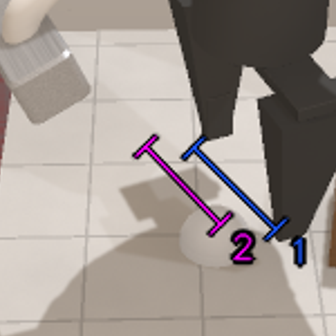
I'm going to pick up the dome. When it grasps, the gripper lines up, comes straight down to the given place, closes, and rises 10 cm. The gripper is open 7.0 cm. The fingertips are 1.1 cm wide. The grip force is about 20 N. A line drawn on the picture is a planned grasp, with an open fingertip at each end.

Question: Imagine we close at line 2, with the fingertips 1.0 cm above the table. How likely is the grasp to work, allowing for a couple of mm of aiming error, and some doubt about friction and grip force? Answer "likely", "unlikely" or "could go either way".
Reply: unlikely
